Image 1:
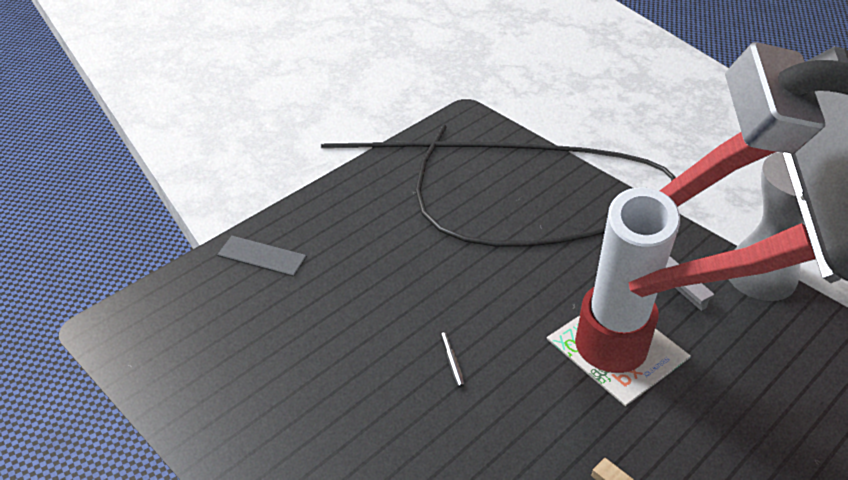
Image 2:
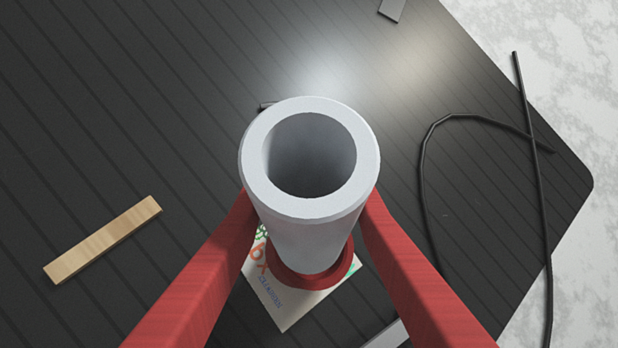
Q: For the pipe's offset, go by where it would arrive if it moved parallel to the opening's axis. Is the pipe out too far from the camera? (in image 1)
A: No

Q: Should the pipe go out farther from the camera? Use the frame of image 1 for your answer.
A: Yes

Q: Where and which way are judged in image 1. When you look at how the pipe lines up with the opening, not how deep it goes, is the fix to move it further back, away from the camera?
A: Yes

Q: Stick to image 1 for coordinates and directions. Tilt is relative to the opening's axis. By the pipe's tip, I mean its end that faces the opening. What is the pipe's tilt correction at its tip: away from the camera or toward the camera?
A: The tip needs 17.0° toward the camera.

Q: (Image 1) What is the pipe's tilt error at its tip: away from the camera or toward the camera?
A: The tip is off by 17.0° away from the camera.

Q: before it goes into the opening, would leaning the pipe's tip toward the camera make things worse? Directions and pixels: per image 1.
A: no
